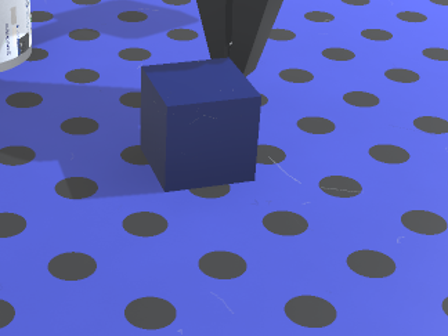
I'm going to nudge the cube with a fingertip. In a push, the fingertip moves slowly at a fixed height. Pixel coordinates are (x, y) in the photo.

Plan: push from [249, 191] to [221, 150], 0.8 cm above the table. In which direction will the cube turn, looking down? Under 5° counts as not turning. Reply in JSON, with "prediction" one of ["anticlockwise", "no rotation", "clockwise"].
{"prediction": "anticlockwise"}
